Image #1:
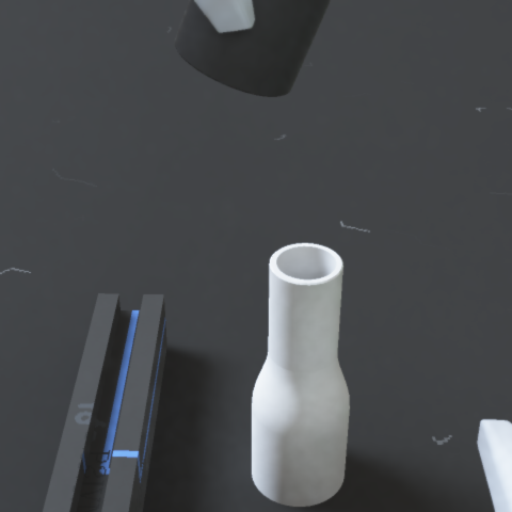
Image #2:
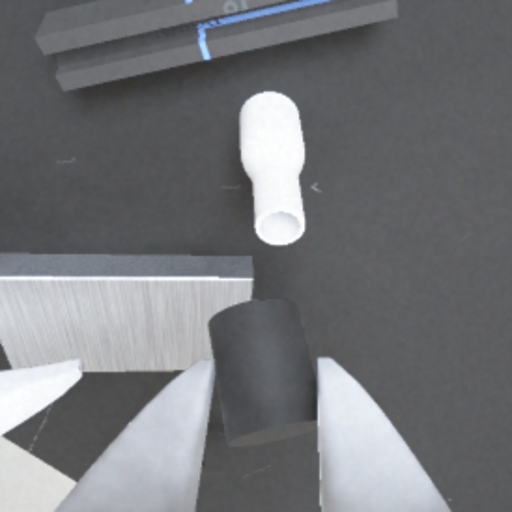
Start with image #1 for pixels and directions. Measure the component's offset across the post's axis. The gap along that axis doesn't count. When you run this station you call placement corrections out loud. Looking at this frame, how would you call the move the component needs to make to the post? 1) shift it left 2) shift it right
2

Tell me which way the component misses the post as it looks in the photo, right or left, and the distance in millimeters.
Left, 12 millimeters

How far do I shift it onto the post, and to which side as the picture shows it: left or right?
12 mm to the right

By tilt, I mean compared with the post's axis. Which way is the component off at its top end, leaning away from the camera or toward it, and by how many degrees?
Away from the camera, 4°

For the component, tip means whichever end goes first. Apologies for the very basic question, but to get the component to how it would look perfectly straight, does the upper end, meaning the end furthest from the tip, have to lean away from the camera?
No

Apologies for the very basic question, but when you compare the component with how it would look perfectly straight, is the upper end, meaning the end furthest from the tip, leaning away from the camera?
Yes

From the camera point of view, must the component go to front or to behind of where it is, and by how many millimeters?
To behind, 5 mm

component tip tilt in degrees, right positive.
-22

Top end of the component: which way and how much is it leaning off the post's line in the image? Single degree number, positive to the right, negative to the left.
22°
